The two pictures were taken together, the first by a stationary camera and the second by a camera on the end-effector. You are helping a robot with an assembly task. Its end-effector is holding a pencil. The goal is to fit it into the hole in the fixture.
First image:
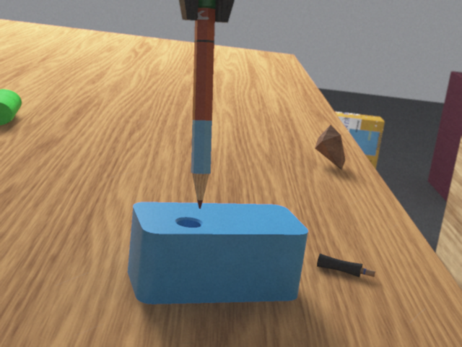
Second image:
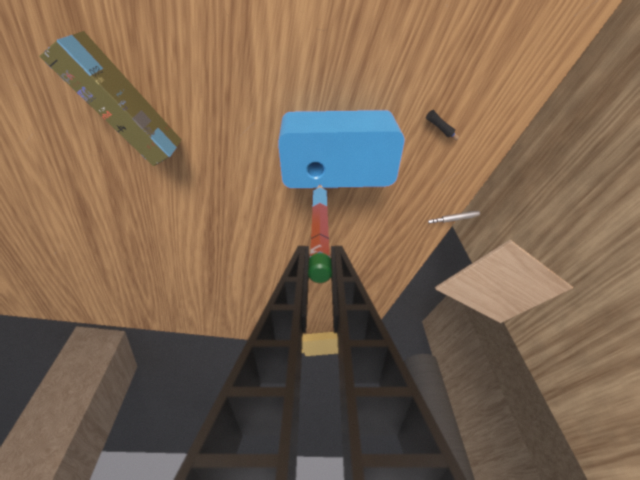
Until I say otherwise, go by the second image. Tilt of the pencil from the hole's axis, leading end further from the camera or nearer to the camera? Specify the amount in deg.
further, 13 degrees
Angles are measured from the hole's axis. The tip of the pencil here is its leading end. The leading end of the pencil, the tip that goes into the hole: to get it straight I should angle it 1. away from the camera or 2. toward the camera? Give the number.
2
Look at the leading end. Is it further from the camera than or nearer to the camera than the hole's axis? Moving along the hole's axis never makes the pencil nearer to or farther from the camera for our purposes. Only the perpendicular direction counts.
further
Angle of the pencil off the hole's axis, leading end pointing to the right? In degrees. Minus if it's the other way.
1
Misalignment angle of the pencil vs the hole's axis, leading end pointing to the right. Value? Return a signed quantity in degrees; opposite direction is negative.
1
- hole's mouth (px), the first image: (189, 222)
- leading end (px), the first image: (199, 208)
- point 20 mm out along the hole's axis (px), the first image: (193, 183)
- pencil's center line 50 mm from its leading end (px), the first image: (202, 103)
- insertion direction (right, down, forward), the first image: [-0.12, 0.95, 0.29]
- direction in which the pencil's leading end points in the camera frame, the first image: [-0.03, 1.00, 0.09]
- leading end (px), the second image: (319, 185)
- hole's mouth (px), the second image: (315, 170)
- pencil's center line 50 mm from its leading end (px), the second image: (319, 216)
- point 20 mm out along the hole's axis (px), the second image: (316, 186)
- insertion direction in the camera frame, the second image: [-0.03, -0.69, 0.72]
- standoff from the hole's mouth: 9.6 mm
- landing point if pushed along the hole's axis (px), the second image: (319, 177)
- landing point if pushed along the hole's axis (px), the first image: (197, 227)
